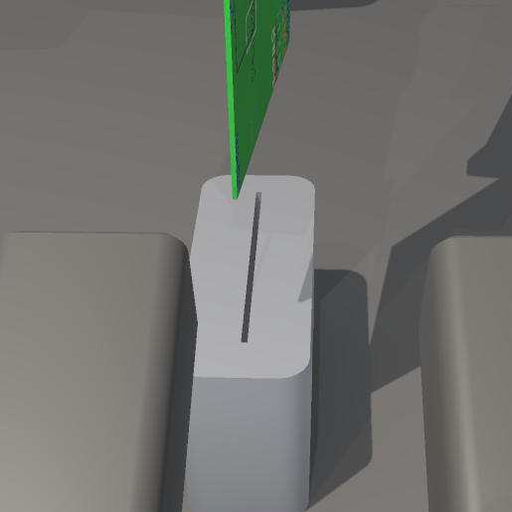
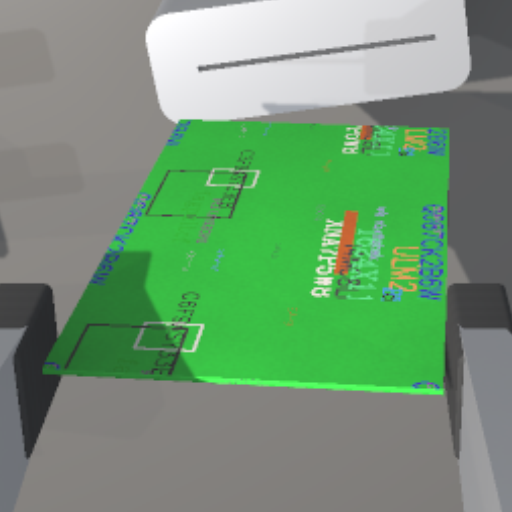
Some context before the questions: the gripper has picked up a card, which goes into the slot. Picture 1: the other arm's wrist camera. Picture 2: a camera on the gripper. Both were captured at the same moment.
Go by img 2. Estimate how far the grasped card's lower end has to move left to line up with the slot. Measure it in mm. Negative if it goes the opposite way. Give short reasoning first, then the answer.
Tip at x=313, y=125, slot at x=316, y=53
Gap along the axis ≈ 35.7 mm
Pushed straight in, it lands at x=317, y=67
Its miss has a component of 2.7 px right
Scale that way ≈ 4.41 px/mm
Offset = 2.7 / 4.41 = 0.6 mm
Answer: 0.6
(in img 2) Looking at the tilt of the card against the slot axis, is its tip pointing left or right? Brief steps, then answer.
Tip at x=313, y=125
50 mm back along its center line: x=278, y=248
If it were straight, that would be at x=305, y=241
The difference has a component of 26.9 px left
At about 6.25 px/mm, that's 26.9 / 6.25 = 4.3 mm
Its rear end leans asin(4.3 / 50) = 5° that way, so its tip points right
Answer: Right
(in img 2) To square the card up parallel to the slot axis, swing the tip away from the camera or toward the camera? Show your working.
Tip at x=313, y=125
50 mm back along its center line: x=278, y=248
If it were straight, that would be at x=305, y=241
The difference has a component of 9.7 px away from the camera
At about 5.55 px/mm, that's 9.7 / 5.55 = 1.7 mm
Its rear end leans asin(1.7 / 50) = 2° that way, so its tip points toward the camera
Answer: Away
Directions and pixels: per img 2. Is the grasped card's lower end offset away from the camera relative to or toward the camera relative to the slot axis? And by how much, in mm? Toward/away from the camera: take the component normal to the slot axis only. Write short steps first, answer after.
Img 2: tip at x=313, y=125, slot at x=316, y=53
Img 1: tip at x=263, y=113, slot at x=252, y=260
Let g be the gap along the axis, d the offset away from img 2's camera, and s the offset to the right in img 2
s ≈ 0.6 mm
In img 2 it looks 14.3 mm out along the axis: 0.31 g + 0.95 d = 14.3
In img 1 it looks 28.4 mm out along the axis: 0.8 g - 0.18 d + 0.57 s = 28.4
Solving: g = 35.8 mm, d = 3.4 mm
Answer: 3.4 mm away
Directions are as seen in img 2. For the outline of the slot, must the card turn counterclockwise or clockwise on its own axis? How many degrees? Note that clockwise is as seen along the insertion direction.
8° counterclockwise
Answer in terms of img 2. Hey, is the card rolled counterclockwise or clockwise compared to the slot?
Clockwise
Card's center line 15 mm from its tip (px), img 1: x=262, y=44
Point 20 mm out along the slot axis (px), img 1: x=249, y=182
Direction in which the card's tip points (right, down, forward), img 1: [0.00, 0.66, 0.75]
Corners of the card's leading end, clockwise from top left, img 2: x=186, y=118, x=442, y=127, x=442, y=131, x=187, y=123
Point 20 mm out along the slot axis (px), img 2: x=313, y=83
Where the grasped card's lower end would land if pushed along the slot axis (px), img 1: x=267, y=261
